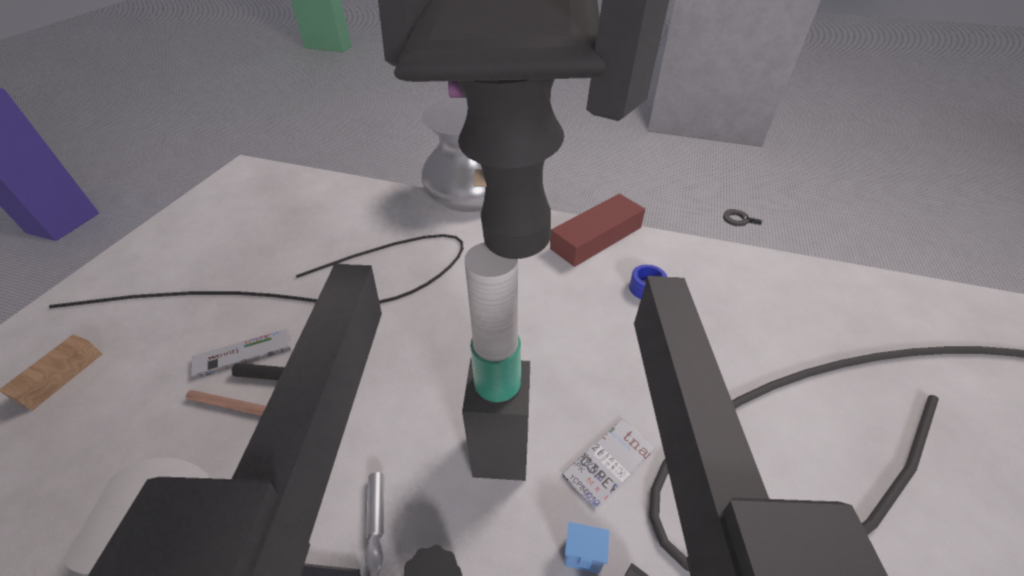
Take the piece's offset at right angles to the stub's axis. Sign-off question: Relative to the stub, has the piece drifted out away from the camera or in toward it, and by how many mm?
Out away from the camera, 10.2 mm
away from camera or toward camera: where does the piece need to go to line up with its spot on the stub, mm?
toward camera, 10.2 mm
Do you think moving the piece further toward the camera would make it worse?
No
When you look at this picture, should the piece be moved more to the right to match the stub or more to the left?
left
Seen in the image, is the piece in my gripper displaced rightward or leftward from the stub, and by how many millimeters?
Rightward, 9.9 mm
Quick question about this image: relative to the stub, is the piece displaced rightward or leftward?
It's displaced rightward.
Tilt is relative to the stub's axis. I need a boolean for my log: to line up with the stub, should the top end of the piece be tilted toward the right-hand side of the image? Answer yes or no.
yes
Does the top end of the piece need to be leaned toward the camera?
No
